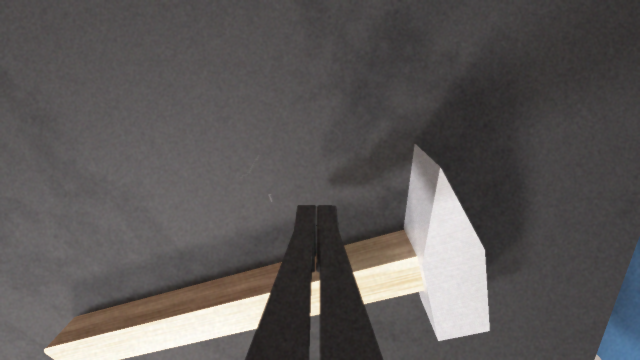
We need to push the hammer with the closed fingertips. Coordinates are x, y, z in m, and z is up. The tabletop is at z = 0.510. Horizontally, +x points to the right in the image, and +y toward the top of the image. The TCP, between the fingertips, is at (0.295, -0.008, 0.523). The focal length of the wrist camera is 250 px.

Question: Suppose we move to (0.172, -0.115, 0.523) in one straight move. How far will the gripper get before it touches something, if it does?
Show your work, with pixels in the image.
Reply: Path of the gripper's tip: (316, 211) to (120, 356)
Height above the table: 0.013 m to 0.013 m
After 0.072 m, a finger hits the hammer at (225, 303).
Answer: About 0.072 m
